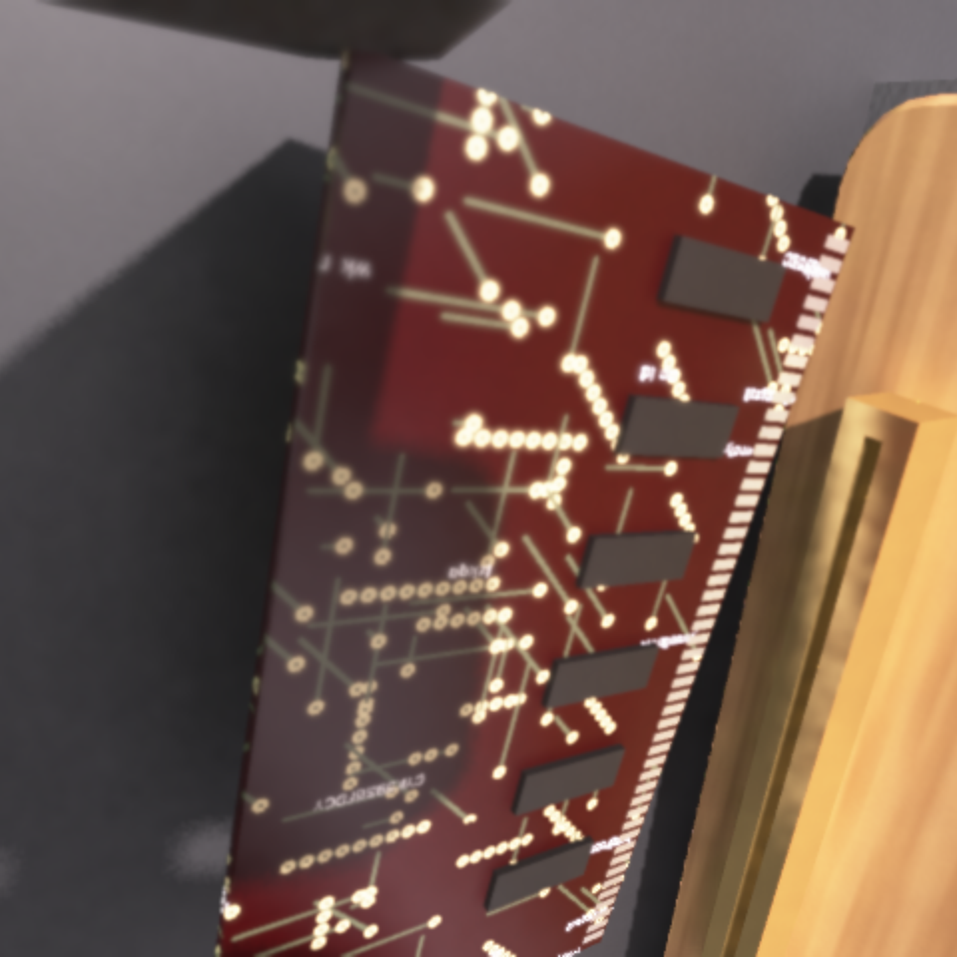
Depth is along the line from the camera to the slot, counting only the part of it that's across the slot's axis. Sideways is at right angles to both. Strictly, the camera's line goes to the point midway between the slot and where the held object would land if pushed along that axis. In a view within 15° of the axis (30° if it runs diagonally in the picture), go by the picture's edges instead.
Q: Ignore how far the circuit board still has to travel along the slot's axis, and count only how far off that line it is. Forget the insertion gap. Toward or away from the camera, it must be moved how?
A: Away from the camera
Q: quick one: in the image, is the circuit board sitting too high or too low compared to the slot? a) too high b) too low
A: a
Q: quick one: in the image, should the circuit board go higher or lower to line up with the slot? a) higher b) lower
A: b
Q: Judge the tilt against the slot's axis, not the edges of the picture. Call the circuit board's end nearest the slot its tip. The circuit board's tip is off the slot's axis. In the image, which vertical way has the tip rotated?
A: Down
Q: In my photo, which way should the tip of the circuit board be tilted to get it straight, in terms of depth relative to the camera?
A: Toward the camera
